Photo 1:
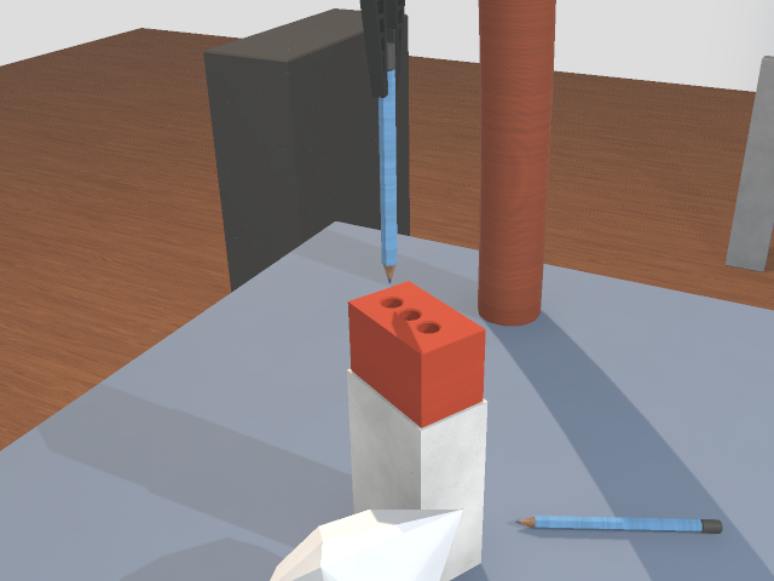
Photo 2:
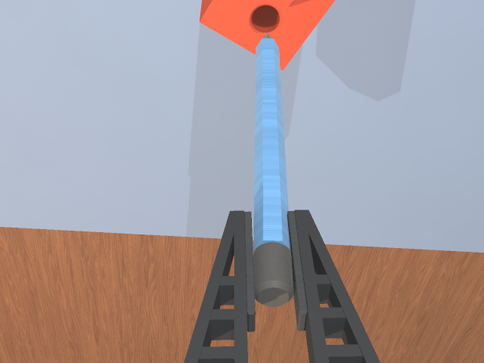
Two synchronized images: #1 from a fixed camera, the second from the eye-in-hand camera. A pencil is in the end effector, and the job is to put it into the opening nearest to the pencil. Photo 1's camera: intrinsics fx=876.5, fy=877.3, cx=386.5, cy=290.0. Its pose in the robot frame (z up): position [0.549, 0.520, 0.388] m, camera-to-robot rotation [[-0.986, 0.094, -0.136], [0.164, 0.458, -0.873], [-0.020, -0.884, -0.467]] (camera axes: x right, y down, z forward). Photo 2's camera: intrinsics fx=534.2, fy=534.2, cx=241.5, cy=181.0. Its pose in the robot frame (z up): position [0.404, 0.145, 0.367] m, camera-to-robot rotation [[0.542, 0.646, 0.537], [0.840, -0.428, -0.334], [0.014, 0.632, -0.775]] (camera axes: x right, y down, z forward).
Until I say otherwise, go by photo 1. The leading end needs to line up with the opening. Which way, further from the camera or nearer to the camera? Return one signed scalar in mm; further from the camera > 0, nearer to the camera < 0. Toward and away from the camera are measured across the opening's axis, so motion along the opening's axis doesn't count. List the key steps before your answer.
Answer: Photo 1: leading end at (389, 283), opening at (391, 302)
Photo 2: leading end at (267, 33), opening at (265, 20)
Let g be the gap along the axis, d the offset away from photo 1's camera, and s the offset to the right in photo 1
s ≈ -0.7 mm
In photo 1 it looks 10.2 mm out along the axis: 0.88 g + 0.48 d = 10.2
In photo 2 it looks -0.1 mm across the axis (right is positive): -0.96 d - 0.27 s = -0.1
Solving: g = 11.4 mm, d = 0.3 mm
=> -0.3

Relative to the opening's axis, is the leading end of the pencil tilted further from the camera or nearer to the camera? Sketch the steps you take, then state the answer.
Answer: Leading end at (389, 283)
50 mm back along its center line: (388, 194)
If it were straight, that would be at (388, 195)
The difference has a component of 1.5 px further from the camera
At about 0.73 px/mm, that's 1.5 / 0.73 = 2.1 mm
Its rear end leans asin(2.1 / 50) = 2° that way, so its leading end points nearer to the camera
=> nearer
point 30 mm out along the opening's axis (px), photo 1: (390, 251)
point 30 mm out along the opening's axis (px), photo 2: (269, 53)
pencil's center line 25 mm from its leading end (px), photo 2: (267, 64)
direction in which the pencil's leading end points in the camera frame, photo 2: [0.03, -0.64, 0.77]
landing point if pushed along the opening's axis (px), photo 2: (265, 21)
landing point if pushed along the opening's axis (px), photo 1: (390, 301)
